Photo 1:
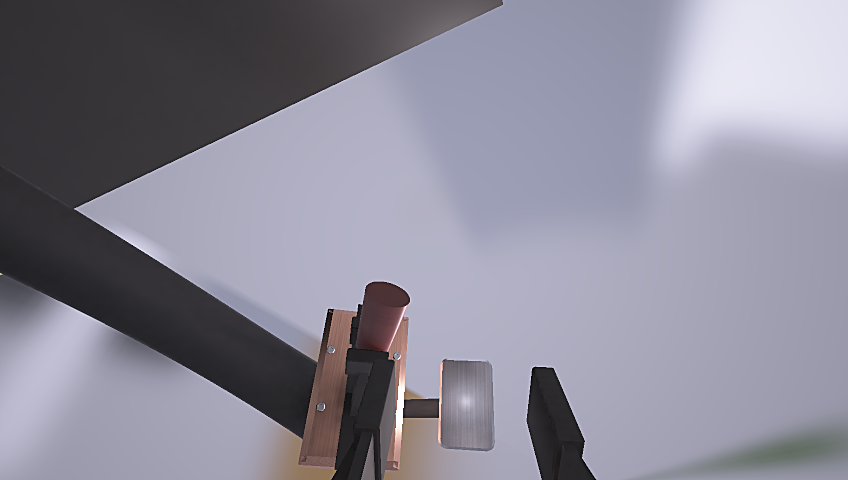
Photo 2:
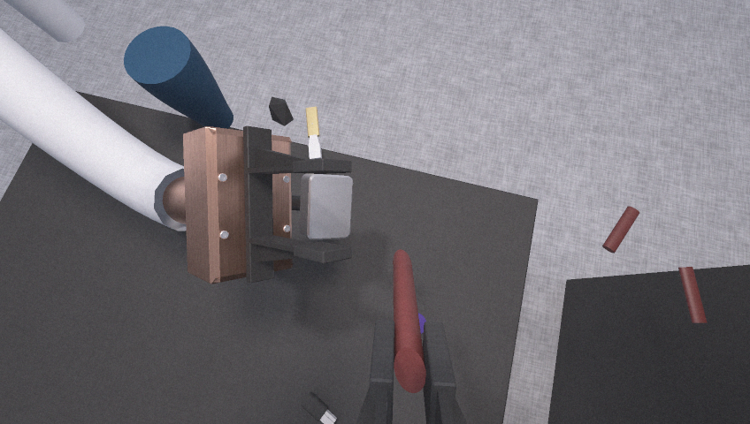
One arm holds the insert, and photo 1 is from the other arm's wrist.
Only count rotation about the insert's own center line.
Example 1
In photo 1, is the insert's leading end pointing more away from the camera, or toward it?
toward

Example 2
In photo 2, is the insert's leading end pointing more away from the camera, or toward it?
away

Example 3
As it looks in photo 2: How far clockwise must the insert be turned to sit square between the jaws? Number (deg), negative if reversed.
12.0

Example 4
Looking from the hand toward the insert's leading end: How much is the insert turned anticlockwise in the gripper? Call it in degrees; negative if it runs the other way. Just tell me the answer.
12.0
